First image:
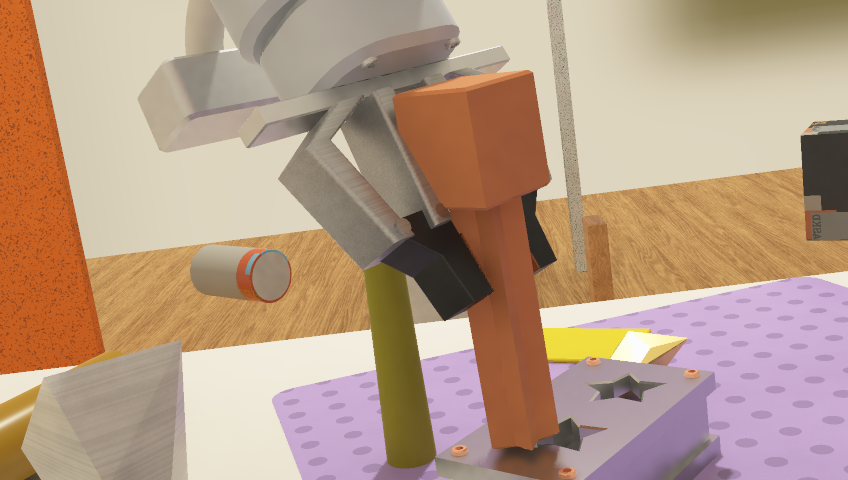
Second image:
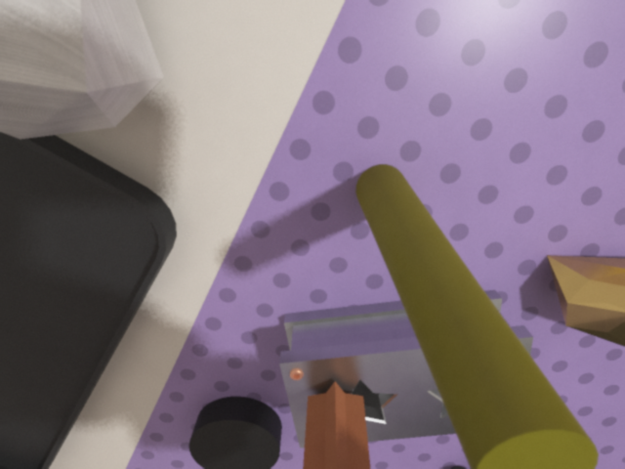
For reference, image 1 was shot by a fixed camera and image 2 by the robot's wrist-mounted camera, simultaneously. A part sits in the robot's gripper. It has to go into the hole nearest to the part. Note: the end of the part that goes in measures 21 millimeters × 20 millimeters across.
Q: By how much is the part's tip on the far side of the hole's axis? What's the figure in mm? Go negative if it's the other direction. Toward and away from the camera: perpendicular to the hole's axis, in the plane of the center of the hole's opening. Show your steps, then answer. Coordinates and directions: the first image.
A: The first image: leading end at (523, 438), hole at (560, 433)
The second image: leading end at (335, 400), hole at (363, 405)
Let g be the gap along the axis, d the offset away from the first image's camera, and s the offset to the right in the first image
s ≈ -11.2 mm
In the first image it looks -0.5 mm out along the axis: 0.92 g + 0.4 d + 0.01 s = -0.5
In the second image it looks -10.2 mm across the axis (right is positive): 0.83 d + 0.56 s = -10.2
Solving: g = 1.6 mm, d = -4.7 mm
So: -4.7
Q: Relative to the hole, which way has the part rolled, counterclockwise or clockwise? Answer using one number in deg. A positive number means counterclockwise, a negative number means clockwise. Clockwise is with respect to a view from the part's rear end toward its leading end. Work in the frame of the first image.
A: -6
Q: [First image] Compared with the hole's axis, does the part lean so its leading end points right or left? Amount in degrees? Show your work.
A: Leading end at (523, 438)
50 mm back along its center line: (496, 281)
If it were straight, that would be at (504, 279)
The difference has a component of 7.7 px left
At about 3.44 px/mm, that's 7.7 / 3.44 = 2.2 mm
Its rear end leans asin(2.2 / 50) = 3° that way, so its leading end points right
So: Right, 3°
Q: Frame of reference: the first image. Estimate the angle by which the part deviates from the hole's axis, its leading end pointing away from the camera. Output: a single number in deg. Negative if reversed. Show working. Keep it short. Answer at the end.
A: Leading end at (523, 438)
50 mm back along its center line: (496, 281)
If it were straight, that would be at (504, 279)
The difference has a component of 0.8 px toward the camera
At about 0.9 px/mm, that's 0.8 / 0.9 = 0.9 mm
Its rear end leans asin(0.9 / 50) = 1° that way, so its leading end points away from the camera
So: 1
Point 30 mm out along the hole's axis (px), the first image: (549, 340)
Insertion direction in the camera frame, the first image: [0.13, 0.97, 0.21]
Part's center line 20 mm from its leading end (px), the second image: (336, 450)
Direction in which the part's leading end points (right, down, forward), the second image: [0.04, -0.42, 0.91]
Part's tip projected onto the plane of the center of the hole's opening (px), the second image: (335, 397)
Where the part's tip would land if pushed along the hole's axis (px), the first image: (524, 443)
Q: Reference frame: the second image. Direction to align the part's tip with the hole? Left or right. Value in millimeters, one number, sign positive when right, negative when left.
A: 10.5
